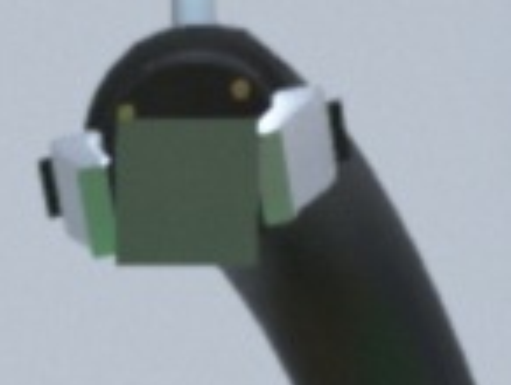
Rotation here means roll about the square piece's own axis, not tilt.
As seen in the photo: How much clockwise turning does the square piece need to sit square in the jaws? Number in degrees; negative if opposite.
-11
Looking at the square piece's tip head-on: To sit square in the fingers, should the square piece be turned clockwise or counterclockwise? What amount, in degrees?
11° counterclockwise
